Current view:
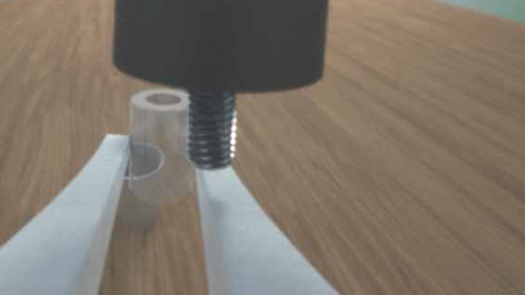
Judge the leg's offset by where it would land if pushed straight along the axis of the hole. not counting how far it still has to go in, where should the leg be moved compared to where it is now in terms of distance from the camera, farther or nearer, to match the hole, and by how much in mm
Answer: farther, 30.7 mm

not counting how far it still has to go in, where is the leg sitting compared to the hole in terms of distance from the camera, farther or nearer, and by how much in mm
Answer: nearer, 30.7 mm

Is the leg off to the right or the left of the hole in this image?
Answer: The right

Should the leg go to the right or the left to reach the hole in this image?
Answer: The left
